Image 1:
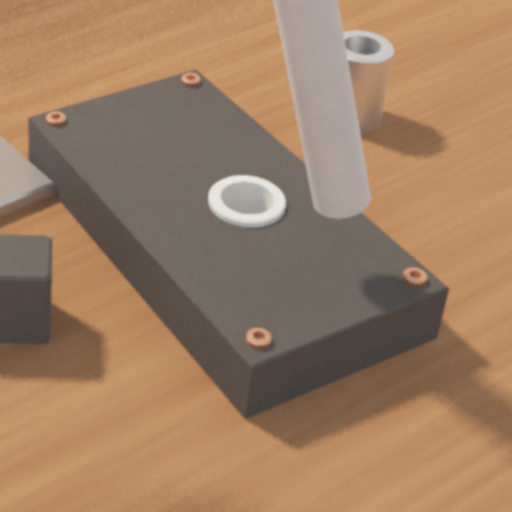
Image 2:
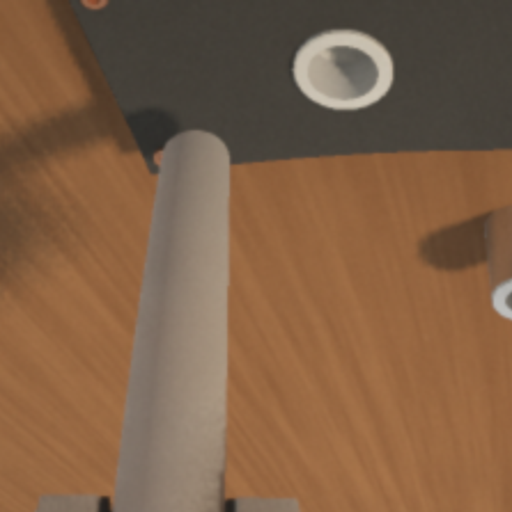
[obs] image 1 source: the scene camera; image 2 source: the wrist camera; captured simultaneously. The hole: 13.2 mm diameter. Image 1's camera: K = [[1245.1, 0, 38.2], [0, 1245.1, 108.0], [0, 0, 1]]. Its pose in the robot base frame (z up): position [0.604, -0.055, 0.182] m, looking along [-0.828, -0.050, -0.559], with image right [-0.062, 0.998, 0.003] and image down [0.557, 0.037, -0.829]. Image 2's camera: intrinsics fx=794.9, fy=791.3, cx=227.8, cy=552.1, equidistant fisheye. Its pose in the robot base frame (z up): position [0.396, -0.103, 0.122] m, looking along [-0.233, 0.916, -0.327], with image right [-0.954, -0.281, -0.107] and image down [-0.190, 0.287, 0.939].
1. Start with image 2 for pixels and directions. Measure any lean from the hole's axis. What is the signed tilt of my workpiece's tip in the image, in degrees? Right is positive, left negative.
-5°
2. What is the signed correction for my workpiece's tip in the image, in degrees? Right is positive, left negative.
5°
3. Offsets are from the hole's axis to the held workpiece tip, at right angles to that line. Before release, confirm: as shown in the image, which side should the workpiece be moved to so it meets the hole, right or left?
Right
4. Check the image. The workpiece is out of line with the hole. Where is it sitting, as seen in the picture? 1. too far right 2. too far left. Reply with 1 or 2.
2
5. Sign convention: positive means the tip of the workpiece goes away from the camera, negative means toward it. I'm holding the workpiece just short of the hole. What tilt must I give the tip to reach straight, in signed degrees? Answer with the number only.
-15
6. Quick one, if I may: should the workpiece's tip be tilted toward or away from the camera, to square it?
Toward
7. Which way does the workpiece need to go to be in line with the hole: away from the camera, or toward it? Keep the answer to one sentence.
It needs to go toward the camera.
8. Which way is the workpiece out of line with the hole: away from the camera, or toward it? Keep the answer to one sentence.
It is out of line away from the camera.
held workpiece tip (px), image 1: (342, 200)
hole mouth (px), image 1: (247, 197)
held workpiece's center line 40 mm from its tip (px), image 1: (313, 46)
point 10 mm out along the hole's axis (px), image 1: (251, 164)
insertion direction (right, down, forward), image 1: [0.00, 0.83, 0.56]
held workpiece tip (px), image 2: (195, 159)
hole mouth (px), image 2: (343, 73)
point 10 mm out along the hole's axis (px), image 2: (342, 104)
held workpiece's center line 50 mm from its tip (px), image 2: (181, 330)
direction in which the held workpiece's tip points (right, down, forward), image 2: [0.01, -0.83, 0.56]
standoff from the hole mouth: 17 mm
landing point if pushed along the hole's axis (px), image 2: (206, 105)
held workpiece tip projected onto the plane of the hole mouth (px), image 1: (331, 258)
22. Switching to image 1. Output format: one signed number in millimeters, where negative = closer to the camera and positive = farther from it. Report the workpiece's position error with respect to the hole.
-18
